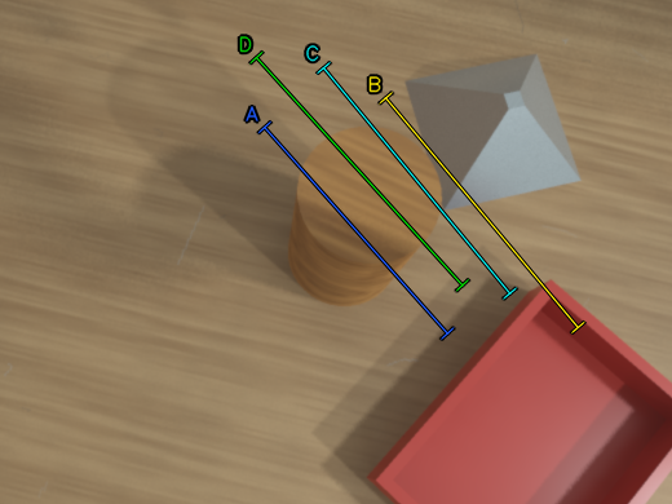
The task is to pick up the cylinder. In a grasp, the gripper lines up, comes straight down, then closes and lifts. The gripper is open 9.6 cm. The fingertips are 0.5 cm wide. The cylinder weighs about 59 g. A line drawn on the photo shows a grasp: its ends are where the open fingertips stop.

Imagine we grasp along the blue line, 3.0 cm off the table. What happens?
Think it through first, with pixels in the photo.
Open fingertips: (264, 127) and (447, 333)
Way in: clear.
The fingers overlap it by 3.9 cm from their tips.
Width at the pads: 4.1 cm
Once gripped, the pads press on it head-on.
Weight: about 59 g
Center of mass: (354, 226), 0.1 cm horizontally from the middle of where it's gripped
The pads can hold that.
Answer: It's held firmly, and lifts cleanly.
